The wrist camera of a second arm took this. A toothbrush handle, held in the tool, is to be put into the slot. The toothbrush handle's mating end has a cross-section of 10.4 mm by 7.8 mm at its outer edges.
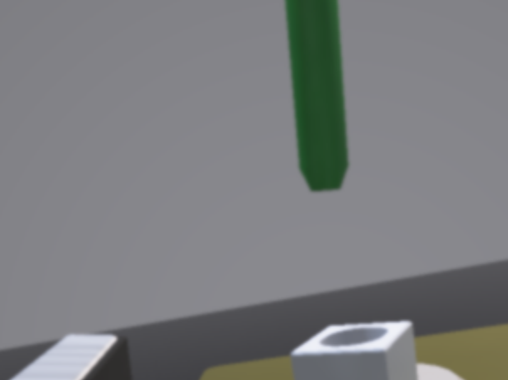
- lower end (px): (325, 190)
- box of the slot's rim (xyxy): [318, 326, 388, 346]
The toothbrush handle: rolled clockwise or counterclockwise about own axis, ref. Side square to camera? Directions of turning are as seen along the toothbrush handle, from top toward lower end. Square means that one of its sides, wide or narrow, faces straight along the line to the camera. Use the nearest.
clockwise
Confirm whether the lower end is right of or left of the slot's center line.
left
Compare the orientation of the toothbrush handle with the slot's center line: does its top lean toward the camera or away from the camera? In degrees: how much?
2 degrees toward
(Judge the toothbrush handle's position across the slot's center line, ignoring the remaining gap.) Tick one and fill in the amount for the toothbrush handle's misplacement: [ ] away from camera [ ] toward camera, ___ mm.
Toward camera, 3 mm
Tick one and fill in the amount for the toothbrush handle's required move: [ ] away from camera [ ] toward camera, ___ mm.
Away from camera, 3 mm
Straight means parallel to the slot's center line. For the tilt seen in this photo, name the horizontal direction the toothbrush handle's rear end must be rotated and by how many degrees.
Left, 4°
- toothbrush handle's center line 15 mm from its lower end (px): (319, 100)
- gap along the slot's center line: 28 mm
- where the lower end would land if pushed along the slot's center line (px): (346, 340)
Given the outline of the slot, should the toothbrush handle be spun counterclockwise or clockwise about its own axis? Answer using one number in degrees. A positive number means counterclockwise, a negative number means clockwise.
3
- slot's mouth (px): (353, 336)
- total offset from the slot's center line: 3 mm
